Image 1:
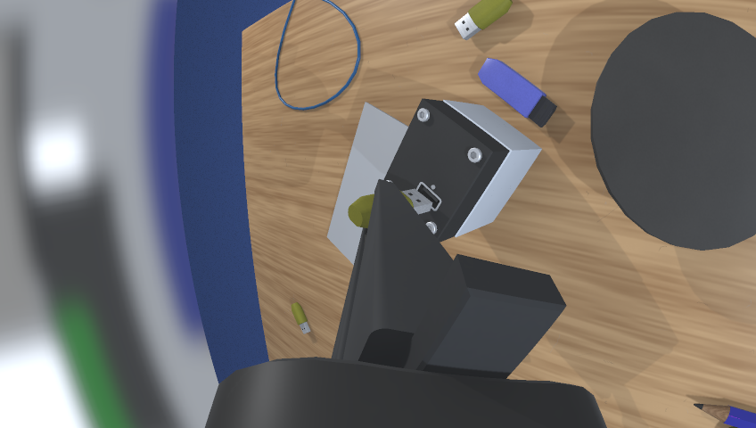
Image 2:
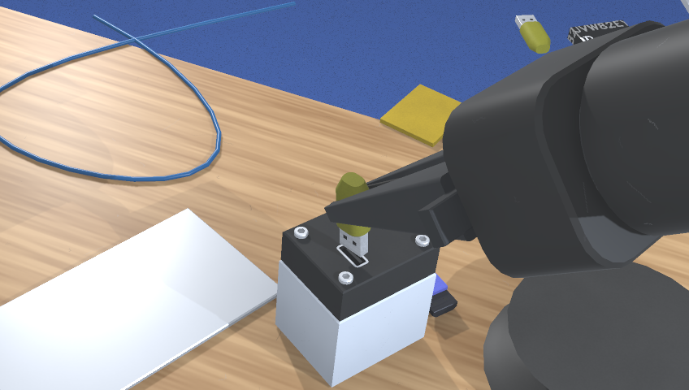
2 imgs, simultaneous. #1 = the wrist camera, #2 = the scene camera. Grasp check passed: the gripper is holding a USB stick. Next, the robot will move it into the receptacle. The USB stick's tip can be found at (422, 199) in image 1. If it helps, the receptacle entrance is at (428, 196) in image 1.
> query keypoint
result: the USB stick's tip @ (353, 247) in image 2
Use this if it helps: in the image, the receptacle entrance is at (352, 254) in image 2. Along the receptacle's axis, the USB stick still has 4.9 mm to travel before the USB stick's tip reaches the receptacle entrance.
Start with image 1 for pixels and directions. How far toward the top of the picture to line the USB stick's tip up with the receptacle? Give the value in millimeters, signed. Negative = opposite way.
1
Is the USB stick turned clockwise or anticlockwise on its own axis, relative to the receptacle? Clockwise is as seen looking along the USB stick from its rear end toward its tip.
anticlockwise
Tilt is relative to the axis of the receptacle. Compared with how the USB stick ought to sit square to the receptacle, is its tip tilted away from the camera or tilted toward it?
Toward it
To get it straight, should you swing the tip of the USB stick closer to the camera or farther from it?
farther
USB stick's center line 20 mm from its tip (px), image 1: (387, 207)
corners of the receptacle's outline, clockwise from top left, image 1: (421, 183), (440, 200), (435, 209), (416, 191)
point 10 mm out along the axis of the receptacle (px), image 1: (414, 199)
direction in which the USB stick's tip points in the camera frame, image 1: [0.77, -0.19, 0.61]
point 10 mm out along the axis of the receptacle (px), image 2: (354, 236)
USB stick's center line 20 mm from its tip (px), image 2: (353, 210)
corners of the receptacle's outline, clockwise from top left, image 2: (338, 247), (348, 243), (366, 261), (356, 266)
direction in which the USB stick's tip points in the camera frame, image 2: [0.01, 0.76, 0.65]
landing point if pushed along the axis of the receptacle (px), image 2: (352, 256)
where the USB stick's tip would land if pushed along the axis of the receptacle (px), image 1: (429, 198)
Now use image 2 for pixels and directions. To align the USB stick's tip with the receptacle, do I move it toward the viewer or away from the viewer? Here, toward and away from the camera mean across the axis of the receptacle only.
away
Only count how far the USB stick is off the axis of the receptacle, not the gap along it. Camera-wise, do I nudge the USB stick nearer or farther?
farther
